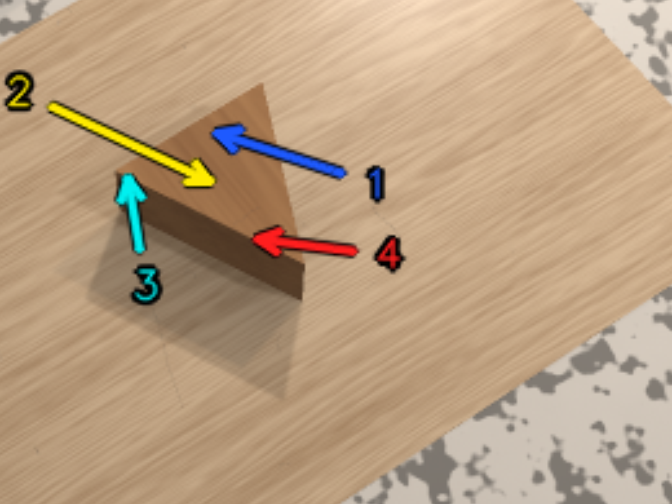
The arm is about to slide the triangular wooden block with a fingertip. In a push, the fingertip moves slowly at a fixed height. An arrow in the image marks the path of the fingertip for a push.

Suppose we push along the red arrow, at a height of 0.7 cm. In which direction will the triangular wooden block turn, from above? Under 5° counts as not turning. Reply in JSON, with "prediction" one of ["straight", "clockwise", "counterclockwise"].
{"prediction": "clockwise"}

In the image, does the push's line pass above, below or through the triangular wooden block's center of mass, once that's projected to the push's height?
Below it

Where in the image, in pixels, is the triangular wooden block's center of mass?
(227, 191)
